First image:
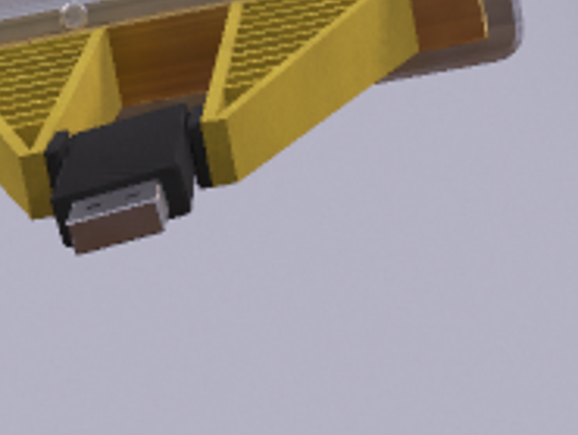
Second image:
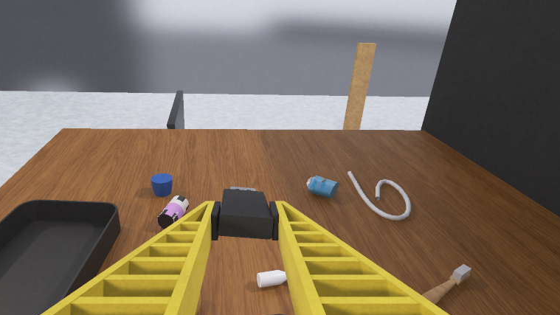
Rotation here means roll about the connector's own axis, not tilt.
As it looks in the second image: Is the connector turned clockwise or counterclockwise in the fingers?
Clockwise
